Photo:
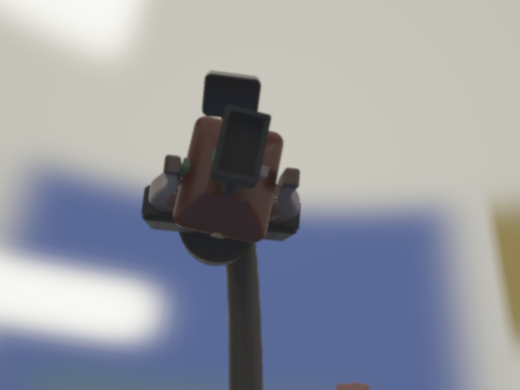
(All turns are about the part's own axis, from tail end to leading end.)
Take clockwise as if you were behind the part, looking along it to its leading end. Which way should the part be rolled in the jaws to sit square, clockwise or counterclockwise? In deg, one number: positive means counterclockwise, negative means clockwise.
-6.7
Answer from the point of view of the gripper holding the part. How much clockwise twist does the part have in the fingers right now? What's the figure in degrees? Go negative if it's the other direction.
-6.7
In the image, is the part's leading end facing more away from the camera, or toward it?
toward
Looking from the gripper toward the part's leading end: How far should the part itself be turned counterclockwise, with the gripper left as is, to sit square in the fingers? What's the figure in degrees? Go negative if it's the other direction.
-6.7
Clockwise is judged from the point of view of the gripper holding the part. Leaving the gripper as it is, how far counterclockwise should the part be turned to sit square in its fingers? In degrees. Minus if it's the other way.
-6.7
